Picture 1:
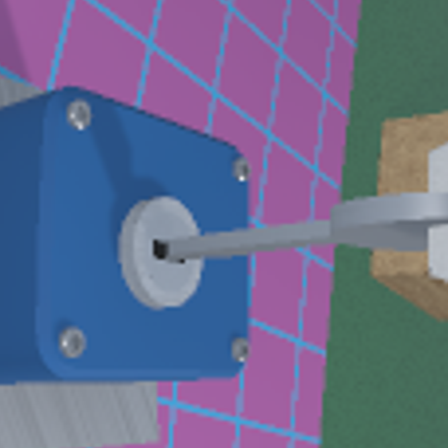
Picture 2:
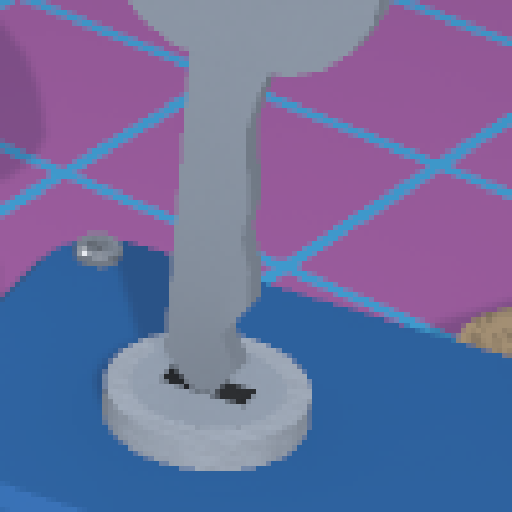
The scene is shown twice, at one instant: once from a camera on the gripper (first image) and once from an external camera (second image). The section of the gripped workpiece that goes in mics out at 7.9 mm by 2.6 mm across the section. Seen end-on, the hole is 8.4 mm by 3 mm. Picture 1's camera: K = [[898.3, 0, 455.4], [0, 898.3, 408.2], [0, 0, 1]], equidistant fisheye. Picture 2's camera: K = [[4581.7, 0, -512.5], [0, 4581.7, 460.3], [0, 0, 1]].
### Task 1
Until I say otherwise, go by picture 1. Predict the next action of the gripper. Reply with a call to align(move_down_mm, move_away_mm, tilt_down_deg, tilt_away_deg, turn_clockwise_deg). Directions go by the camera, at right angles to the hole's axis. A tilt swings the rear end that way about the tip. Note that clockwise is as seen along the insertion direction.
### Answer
align(0.0, 0.0, 0, 0, 0)
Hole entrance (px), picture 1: [169, 251]
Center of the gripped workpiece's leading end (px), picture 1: [170, 252]
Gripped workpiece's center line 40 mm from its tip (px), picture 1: [384, 227]
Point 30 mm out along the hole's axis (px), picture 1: [323, 233]
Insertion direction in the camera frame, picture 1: [-0.93, 0.01, 0.36]
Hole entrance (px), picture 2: [208, 385]
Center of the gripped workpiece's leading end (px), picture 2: [208, 384]
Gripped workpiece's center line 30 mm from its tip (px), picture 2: [235, 92]
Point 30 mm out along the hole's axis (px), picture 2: [236, 93]
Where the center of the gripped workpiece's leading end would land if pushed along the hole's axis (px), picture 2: [207, 385]
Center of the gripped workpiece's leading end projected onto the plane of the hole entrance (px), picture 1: [169, 252]
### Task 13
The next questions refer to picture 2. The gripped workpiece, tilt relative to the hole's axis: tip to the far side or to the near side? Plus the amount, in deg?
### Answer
0°
